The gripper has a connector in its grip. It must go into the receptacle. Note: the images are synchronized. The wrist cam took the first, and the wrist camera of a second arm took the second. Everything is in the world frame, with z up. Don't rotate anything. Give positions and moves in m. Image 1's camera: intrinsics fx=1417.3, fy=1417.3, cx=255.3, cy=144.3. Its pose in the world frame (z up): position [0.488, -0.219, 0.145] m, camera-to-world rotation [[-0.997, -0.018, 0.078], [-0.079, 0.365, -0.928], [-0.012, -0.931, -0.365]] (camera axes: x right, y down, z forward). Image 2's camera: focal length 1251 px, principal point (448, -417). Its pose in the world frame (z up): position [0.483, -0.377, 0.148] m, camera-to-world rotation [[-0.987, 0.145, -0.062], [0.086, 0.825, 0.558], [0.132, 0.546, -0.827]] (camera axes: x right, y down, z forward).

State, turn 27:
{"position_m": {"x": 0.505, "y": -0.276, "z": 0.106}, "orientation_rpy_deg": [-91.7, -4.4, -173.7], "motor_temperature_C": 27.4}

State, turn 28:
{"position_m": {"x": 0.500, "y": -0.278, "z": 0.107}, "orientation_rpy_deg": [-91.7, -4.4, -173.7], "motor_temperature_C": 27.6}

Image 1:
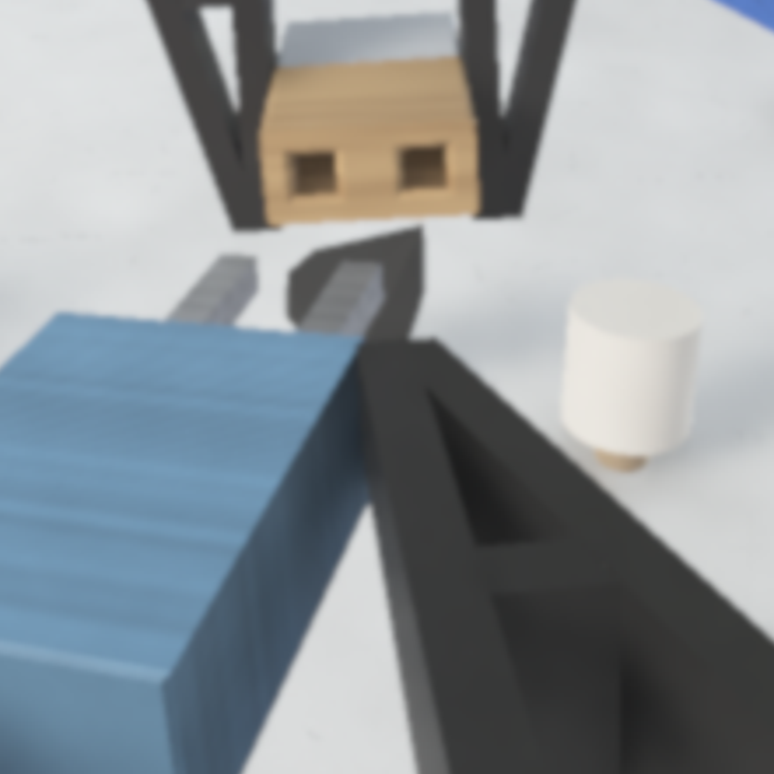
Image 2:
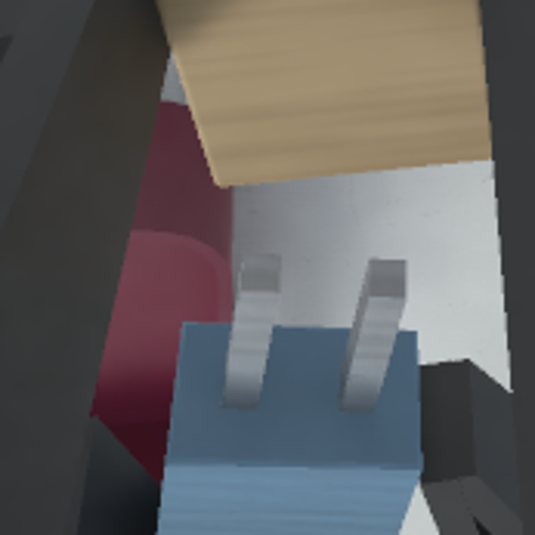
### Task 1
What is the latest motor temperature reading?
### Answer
27.6 C
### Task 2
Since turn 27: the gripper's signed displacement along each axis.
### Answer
{"x": -0.005, "y": -0.002, "z": 0.001}
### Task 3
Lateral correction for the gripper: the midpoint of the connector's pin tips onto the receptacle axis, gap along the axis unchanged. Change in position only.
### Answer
{"x": -0.004, "y": 0.000, "z": 0.000}
